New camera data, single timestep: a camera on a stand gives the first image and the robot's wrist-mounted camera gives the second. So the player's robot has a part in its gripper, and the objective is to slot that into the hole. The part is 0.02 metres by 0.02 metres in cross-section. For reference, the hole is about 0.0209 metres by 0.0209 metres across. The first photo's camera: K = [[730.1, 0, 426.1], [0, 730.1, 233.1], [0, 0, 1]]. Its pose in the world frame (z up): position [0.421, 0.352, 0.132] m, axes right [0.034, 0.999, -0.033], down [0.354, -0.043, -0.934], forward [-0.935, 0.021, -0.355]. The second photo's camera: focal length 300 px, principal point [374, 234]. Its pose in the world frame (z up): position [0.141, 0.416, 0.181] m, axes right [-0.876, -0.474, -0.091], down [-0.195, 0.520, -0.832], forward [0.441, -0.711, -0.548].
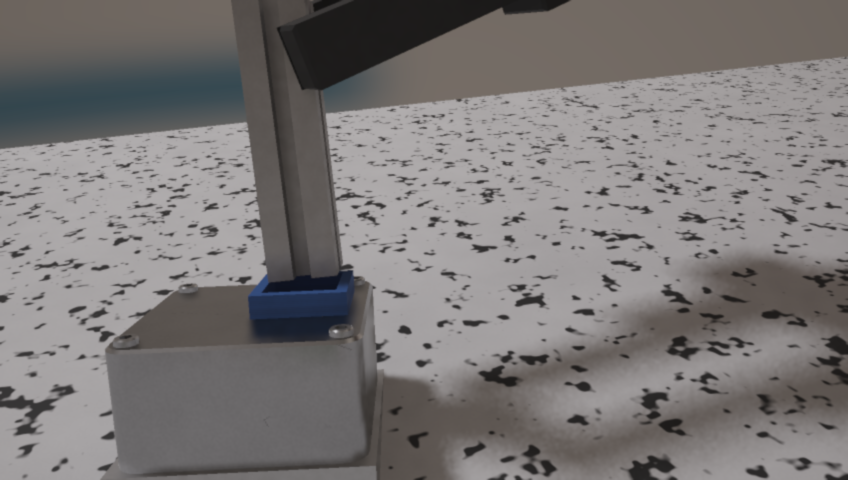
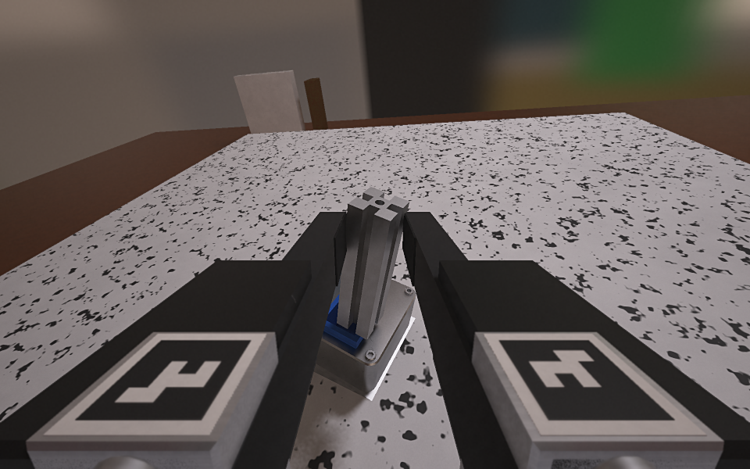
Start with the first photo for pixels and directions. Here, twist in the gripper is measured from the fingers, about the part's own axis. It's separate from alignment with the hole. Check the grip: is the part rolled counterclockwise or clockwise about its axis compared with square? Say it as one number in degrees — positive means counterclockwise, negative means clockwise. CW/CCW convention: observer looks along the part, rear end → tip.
-28
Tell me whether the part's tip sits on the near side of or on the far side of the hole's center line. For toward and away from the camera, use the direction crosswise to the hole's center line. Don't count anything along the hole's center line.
Far side
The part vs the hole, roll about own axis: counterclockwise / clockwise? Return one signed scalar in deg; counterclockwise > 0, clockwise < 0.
0
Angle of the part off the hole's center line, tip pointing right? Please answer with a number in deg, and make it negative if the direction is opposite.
+3
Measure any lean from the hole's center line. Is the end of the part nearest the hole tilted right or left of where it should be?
right
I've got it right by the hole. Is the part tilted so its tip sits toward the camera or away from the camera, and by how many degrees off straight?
Tip toward the camera, 3°
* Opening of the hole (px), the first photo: [303, 282]
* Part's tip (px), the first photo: [307, 272]
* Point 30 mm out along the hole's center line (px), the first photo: [296, 180]
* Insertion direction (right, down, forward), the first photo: [0.04, 0.98, 0.18]
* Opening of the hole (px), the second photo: [348, 314]
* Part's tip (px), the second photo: [360, 319]
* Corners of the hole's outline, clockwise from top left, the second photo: [343, 295], [372, 309], [354, 335], [324, 319]
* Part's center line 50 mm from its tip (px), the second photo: [371, 254]
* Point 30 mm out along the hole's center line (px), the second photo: [349, 280]
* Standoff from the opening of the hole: 1.1 mm
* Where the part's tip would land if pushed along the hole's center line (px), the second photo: [360, 320]
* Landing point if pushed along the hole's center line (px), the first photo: [307, 275]
